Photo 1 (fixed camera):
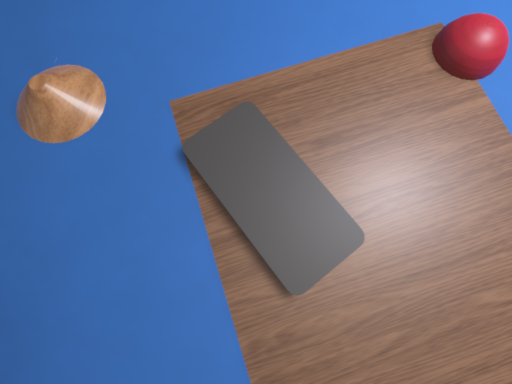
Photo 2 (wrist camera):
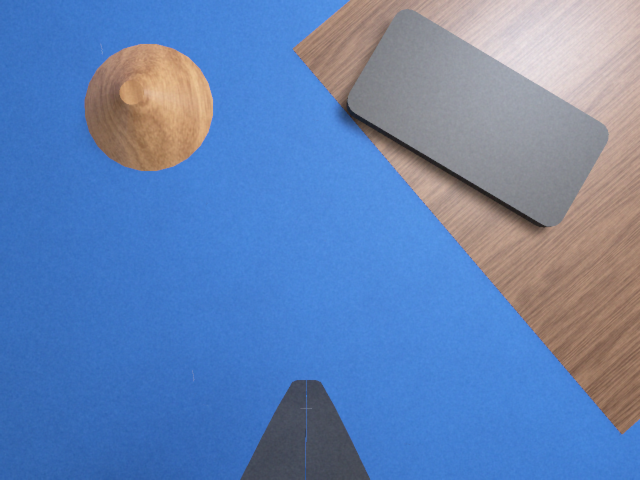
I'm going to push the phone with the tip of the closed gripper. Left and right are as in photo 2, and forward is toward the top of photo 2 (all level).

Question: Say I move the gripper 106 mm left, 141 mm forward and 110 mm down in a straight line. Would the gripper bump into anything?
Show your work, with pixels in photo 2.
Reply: Path of the gripper's tip: [306, 383] to [130, 95]
Height above the table: 123 mm to 13 mm
After 185 mm, a finger hits the wooden cone at [136, 112].
Answer: Yes
